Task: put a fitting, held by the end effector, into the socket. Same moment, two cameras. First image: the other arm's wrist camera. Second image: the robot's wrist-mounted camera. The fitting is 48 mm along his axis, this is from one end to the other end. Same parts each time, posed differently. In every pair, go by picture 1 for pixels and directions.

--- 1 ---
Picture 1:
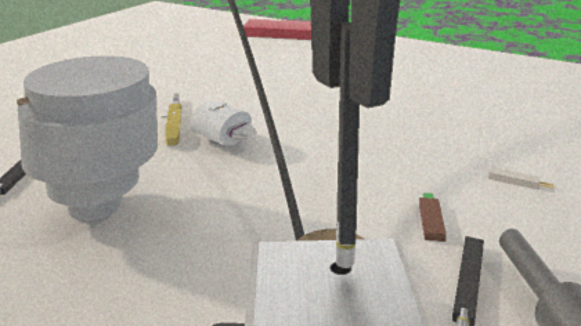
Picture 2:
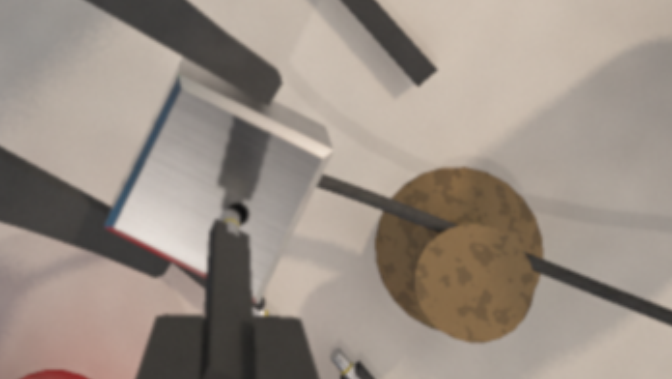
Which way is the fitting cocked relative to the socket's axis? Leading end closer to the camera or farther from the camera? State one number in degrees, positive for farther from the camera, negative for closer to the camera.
0
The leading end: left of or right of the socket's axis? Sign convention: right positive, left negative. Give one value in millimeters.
0.9
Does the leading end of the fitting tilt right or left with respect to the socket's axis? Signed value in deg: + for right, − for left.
0
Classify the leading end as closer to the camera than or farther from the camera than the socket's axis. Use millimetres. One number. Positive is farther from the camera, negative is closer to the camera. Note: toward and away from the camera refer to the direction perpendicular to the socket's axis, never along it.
-1.3
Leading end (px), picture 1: (345, 262)
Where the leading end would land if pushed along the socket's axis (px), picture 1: (345, 272)
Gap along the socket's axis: 2.2 mm

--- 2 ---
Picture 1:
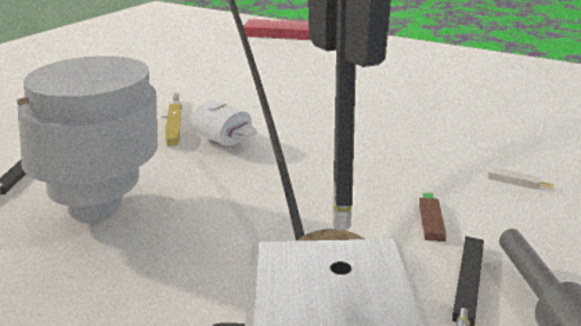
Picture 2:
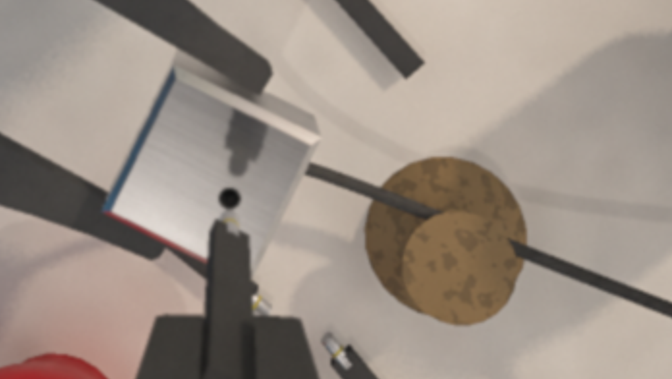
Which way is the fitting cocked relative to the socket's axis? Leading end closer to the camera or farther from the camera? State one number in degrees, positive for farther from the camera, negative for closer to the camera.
0
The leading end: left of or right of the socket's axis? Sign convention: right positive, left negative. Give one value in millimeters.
0.0
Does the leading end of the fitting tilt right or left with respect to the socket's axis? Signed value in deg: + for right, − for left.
0
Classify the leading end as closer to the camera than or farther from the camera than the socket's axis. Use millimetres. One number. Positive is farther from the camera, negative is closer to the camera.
0.0
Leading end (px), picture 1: (341, 225)
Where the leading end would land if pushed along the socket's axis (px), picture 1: (340, 268)
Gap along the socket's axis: 9.3 mm

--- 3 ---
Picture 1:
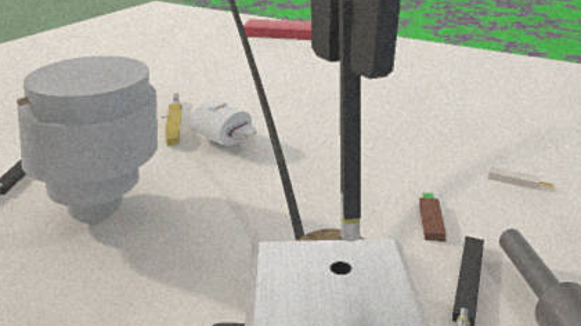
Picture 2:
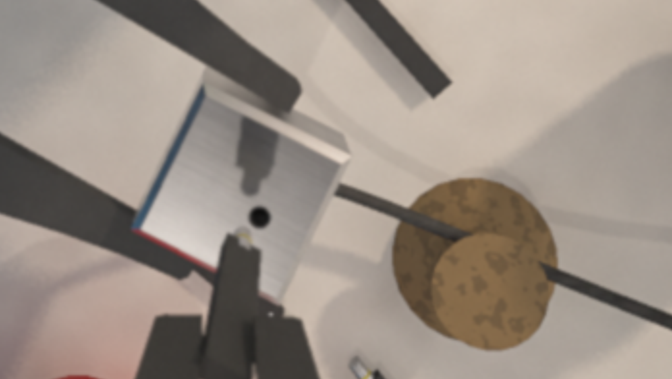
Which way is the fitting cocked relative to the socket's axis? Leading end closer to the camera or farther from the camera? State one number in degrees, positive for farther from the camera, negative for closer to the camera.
4
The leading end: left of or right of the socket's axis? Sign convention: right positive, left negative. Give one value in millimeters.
1.8
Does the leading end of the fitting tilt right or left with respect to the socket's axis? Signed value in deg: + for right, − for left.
2
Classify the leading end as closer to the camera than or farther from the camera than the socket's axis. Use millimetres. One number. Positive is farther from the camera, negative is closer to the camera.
-2.8
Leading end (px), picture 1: (350, 235)
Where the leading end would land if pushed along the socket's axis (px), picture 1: (349, 277)
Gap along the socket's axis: 8.8 mm

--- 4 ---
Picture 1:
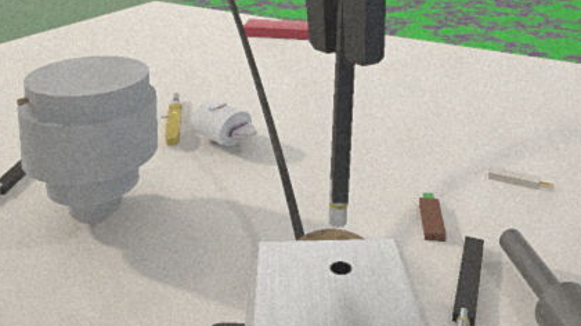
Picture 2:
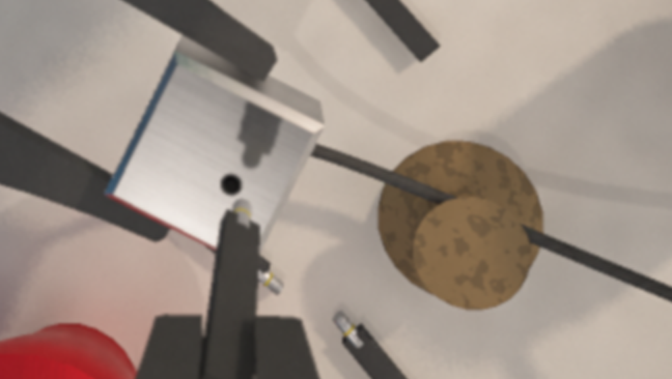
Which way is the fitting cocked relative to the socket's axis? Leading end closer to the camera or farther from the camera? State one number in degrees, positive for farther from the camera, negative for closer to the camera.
0
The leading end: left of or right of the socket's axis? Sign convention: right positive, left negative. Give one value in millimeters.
-0.9
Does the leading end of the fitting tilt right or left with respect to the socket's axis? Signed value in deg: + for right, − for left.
-1
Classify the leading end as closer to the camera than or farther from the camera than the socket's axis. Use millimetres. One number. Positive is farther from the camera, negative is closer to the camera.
2.3
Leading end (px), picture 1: (337, 222)
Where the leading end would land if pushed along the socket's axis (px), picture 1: (336, 260)
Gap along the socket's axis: 8.4 mm

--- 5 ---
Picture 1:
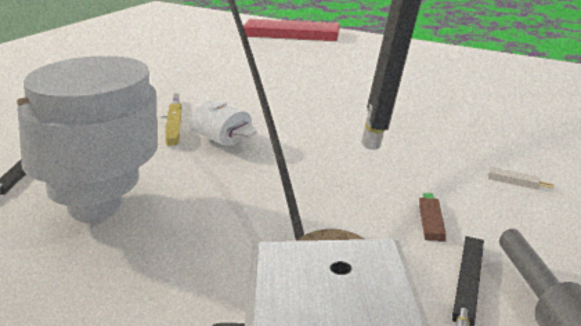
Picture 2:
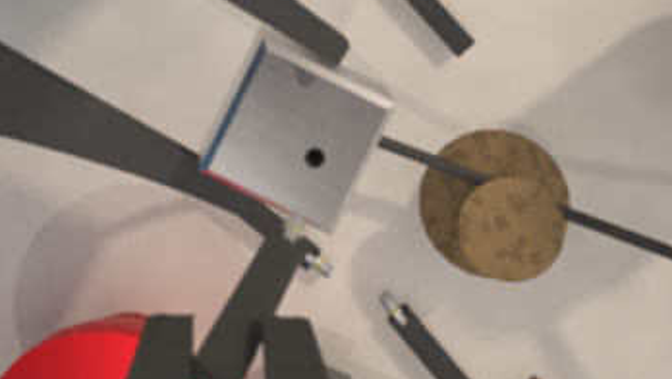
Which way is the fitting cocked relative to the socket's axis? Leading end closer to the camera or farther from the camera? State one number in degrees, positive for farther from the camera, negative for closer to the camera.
15
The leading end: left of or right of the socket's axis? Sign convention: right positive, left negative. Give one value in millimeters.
5.2
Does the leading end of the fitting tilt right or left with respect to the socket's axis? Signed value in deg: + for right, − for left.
-9
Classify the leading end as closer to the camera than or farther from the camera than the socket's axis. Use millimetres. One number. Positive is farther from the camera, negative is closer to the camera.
-4.3
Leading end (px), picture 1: (370, 143)
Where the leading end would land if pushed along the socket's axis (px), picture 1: (366, 283)
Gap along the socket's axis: 28.6 mm
